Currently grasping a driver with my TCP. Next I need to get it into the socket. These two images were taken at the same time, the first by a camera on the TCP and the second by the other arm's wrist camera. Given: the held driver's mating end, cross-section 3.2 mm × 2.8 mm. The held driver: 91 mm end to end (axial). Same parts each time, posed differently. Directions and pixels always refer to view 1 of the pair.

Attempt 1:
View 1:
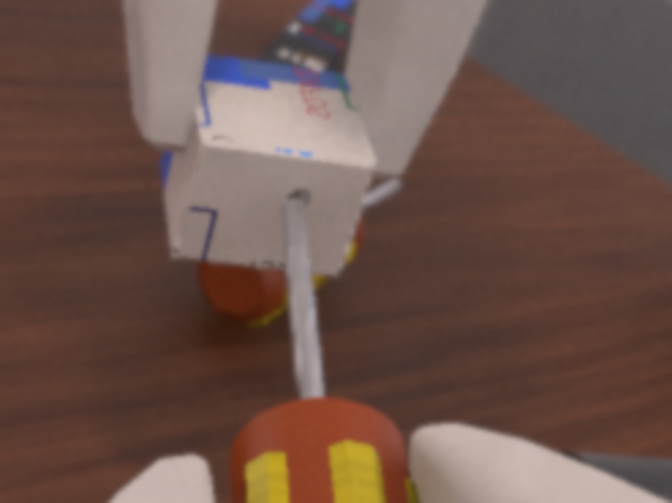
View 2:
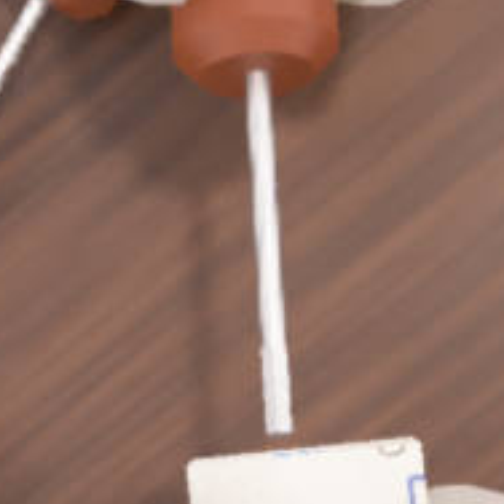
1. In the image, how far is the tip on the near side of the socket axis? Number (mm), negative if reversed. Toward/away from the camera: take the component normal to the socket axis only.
0.4
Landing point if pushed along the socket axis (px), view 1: (289,198)
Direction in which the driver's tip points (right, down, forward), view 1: [0.01, -0.65, 0.76]

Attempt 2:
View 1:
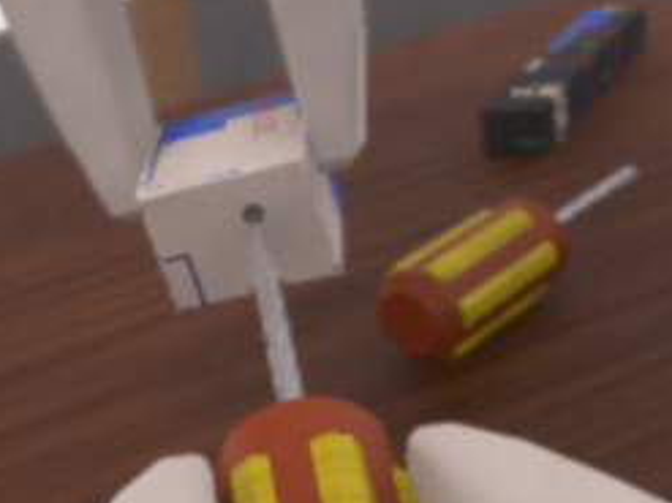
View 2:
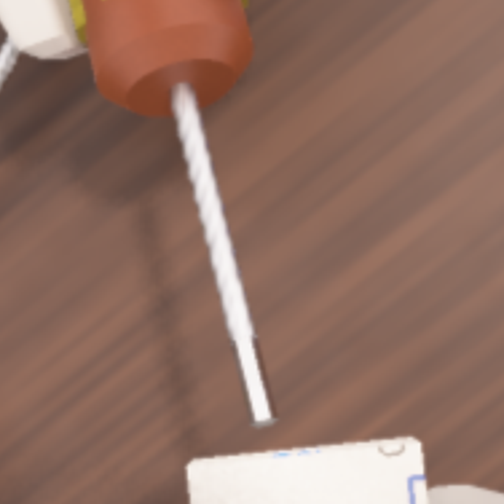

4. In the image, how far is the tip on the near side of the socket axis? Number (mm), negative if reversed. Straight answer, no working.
-1.4
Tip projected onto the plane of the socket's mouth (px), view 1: (257,223)
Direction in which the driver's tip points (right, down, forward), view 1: [-0.06, -0.58, 0.81]

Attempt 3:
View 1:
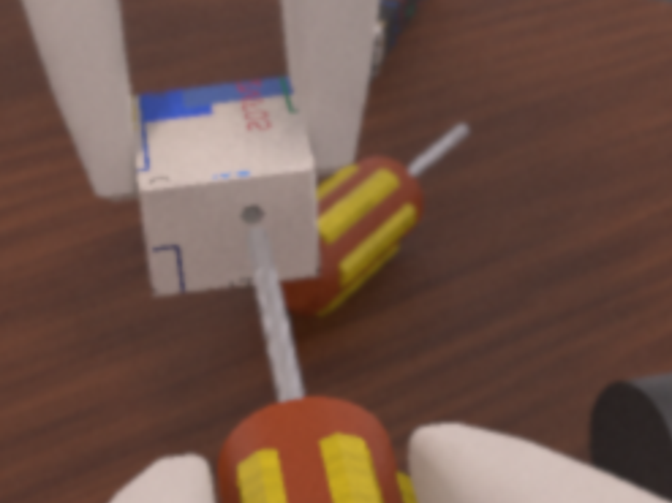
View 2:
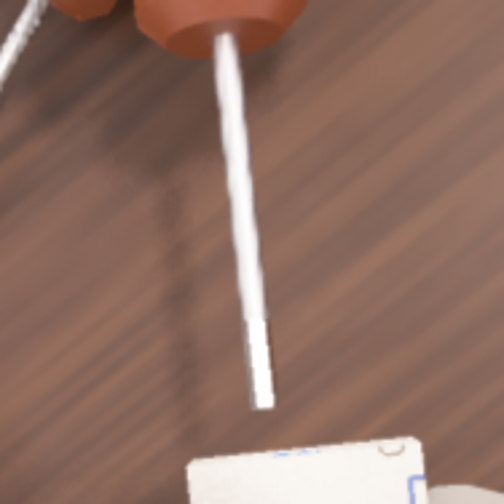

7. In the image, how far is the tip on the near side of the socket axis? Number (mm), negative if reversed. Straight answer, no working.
0.0
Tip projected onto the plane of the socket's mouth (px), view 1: (252,215)
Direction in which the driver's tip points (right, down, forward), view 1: [-0.06, -0.58, 0.81]
